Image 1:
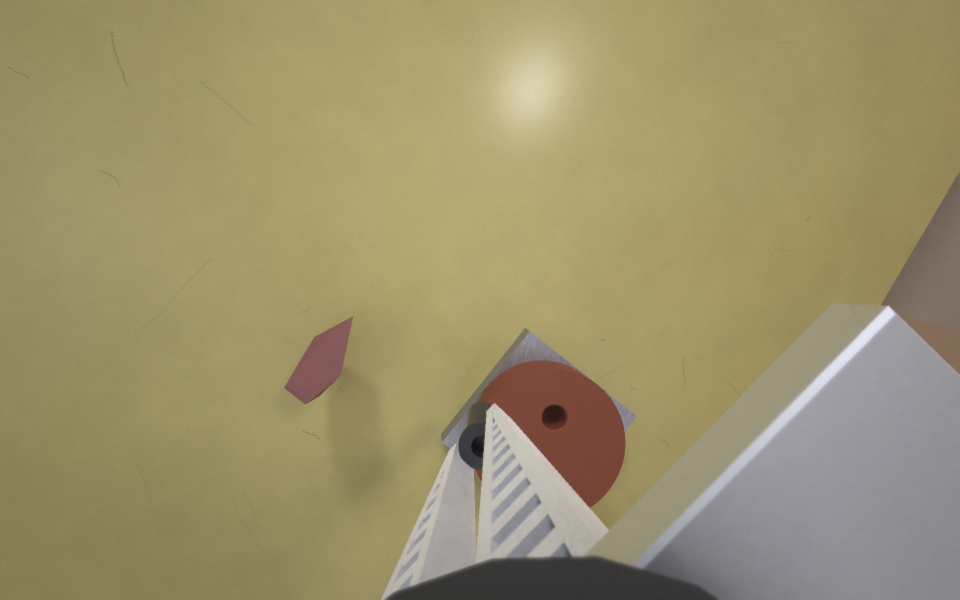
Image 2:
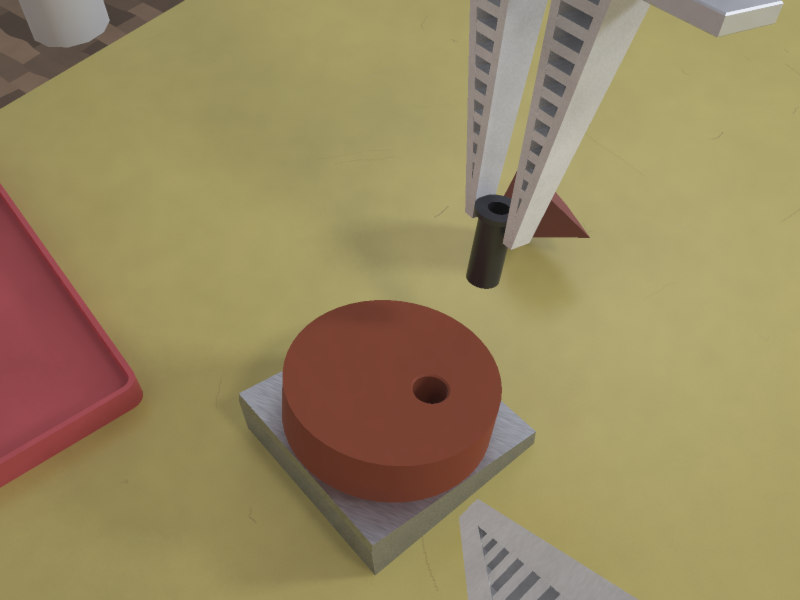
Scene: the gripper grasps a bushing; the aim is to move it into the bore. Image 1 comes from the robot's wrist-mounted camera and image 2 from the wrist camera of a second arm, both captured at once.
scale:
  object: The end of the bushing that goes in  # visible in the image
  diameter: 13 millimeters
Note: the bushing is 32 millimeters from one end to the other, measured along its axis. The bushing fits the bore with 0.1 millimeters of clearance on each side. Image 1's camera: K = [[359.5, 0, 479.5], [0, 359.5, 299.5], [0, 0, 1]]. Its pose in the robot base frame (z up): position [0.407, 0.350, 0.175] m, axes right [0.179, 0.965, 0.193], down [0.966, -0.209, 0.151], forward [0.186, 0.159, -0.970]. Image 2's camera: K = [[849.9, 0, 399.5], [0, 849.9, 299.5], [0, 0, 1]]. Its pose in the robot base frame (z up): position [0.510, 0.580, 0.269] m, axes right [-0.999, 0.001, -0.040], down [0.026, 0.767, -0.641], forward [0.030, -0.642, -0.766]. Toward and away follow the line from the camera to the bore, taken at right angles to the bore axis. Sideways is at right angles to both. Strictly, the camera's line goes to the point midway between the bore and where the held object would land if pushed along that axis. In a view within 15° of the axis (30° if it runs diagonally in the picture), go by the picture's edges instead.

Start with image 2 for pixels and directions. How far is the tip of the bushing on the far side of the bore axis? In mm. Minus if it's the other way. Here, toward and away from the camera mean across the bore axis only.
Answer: 39.2
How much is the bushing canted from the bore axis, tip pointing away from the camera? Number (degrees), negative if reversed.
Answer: -3
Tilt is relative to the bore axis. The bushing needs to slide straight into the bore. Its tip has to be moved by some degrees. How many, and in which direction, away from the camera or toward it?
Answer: 3 degrees, away from the camera.
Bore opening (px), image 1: (554, 418)
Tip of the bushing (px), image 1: (482, 415)
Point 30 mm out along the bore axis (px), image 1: (571, 442)
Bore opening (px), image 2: (430, 388)
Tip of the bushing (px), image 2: (482, 277)
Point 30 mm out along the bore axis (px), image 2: (441, 330)
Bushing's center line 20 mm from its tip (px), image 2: (492, 235)
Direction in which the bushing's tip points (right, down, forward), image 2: [-0.12, 0.76, 0.64]
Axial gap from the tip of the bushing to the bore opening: 23.9 mm
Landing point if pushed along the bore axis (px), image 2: (472, 322)
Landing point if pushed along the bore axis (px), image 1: (479, 399)
